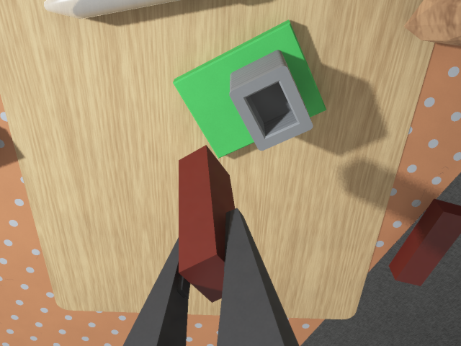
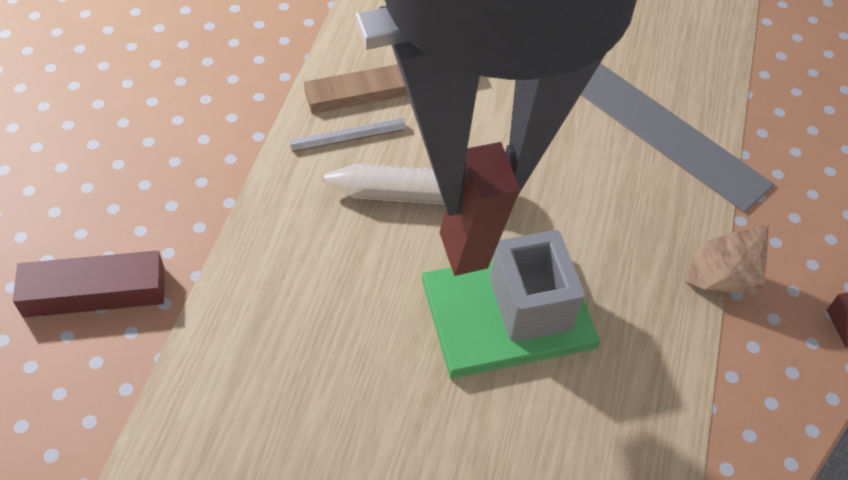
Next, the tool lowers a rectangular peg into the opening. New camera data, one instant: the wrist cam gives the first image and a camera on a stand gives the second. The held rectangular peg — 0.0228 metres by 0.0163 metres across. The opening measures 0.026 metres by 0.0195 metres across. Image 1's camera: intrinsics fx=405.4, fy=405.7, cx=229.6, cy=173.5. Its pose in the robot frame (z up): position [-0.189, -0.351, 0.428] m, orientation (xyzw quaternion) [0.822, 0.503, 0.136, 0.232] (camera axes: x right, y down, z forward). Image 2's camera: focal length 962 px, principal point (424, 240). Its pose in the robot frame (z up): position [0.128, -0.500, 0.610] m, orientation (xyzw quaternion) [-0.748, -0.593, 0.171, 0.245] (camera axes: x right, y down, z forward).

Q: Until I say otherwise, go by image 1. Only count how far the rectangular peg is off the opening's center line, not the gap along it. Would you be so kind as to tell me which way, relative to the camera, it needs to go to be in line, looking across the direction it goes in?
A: Toward the camera

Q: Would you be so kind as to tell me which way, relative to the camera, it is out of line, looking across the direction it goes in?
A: Away from the camera

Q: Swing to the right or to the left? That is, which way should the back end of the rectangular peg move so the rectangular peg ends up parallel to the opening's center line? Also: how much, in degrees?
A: Left, 6°

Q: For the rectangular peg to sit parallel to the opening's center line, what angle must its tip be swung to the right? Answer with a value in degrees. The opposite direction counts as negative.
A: +6

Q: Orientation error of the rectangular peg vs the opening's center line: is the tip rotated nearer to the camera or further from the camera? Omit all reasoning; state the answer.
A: Nearer

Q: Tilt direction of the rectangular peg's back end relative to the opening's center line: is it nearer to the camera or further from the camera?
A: Further

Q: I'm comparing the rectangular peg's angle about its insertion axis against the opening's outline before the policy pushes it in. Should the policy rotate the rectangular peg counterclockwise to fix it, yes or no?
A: No.

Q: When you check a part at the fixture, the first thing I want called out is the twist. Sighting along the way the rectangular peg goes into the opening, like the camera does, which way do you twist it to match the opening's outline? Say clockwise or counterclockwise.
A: clockwise

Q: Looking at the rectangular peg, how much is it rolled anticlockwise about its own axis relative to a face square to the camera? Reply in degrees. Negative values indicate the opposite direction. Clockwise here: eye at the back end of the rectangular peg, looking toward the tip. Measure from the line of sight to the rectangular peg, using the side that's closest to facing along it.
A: +29

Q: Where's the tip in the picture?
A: (204, 167)

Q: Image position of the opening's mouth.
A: (272, 110)

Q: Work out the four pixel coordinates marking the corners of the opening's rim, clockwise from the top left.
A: (245, 98), (278, 82), (297, 122), (265, 137)

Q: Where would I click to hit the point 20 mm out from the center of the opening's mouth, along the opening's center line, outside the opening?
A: (275, 126)

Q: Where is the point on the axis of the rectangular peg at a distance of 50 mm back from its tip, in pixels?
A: (210, 239)

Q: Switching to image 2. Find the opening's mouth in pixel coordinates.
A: (539, 268)

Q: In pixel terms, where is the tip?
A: (463, 250)

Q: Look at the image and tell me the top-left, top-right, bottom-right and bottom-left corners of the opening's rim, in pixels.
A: (512, 250), (550, 243), (566, 286), (528, 294)

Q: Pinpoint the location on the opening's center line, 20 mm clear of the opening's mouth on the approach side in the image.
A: (544, 244)

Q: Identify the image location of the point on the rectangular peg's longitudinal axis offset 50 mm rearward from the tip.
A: (482, 195)

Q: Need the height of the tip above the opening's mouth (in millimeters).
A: 29 mm

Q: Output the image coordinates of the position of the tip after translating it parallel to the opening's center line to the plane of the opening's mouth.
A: (459, 284)

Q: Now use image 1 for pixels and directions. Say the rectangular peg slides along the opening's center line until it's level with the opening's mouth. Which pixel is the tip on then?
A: (208, 141)
